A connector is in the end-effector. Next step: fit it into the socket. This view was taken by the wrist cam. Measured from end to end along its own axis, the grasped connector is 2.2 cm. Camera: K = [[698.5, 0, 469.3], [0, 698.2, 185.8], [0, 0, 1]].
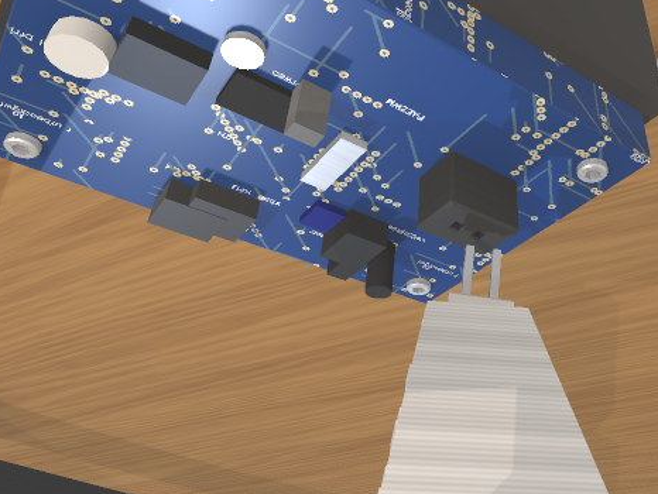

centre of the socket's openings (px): x=468, y=231
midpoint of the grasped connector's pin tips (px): x=483, y=249
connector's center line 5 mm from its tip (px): x=480, y=285
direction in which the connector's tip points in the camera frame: [0.09, -0.86, 0.50]
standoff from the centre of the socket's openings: 1.7 mm
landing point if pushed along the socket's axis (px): x=483, y=238
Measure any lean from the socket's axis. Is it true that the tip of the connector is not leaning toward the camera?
No
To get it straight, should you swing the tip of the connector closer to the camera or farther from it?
farther
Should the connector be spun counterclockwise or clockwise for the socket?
Clockwise
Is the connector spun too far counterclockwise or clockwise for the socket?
Counterclockwise
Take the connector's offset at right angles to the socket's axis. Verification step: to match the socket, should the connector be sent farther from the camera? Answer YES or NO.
NO
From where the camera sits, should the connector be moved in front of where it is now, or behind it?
in front
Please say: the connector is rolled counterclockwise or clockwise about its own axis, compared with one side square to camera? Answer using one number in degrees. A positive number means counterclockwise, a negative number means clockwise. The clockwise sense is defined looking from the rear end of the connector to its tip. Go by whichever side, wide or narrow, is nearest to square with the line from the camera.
-8
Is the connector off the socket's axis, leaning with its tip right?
yes
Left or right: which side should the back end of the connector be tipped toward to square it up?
Right
